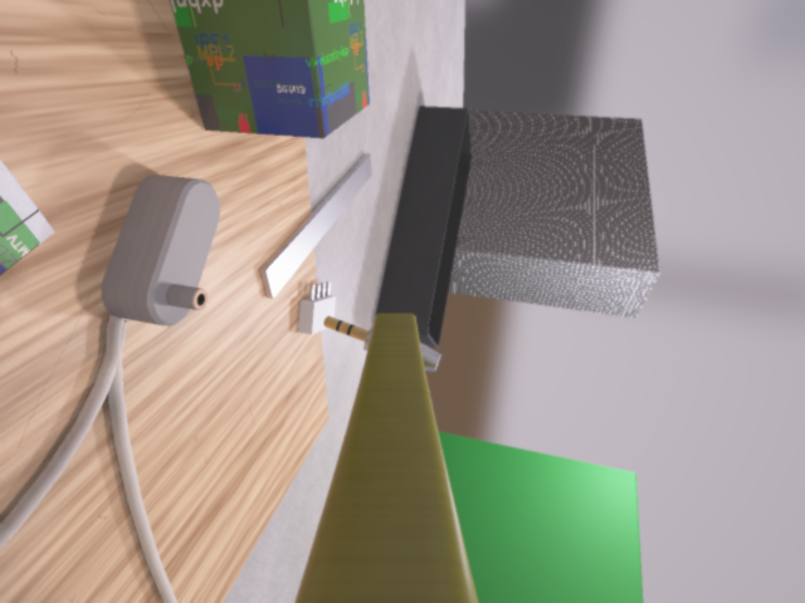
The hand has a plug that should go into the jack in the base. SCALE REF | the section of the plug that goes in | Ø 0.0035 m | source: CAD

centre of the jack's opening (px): [200, 299]
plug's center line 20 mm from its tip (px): [388, 344]
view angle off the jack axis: 54°
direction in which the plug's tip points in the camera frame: [-0.93, -0.33, 0.17]
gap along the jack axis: 40.5 mm
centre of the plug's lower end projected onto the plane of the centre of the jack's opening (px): [204, 300]
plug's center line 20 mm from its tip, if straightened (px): [391, 331]
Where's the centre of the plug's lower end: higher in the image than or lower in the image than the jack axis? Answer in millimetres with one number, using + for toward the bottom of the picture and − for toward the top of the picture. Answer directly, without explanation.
0.2
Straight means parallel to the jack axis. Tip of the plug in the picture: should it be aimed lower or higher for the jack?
lower
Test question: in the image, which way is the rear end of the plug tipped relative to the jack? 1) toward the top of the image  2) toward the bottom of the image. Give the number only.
2
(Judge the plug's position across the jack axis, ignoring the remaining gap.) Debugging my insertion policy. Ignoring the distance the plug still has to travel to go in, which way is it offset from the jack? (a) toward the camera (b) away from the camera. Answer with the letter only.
b
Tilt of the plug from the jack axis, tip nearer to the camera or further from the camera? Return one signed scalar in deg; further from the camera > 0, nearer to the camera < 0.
-3
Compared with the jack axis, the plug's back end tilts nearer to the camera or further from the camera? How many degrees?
3° further
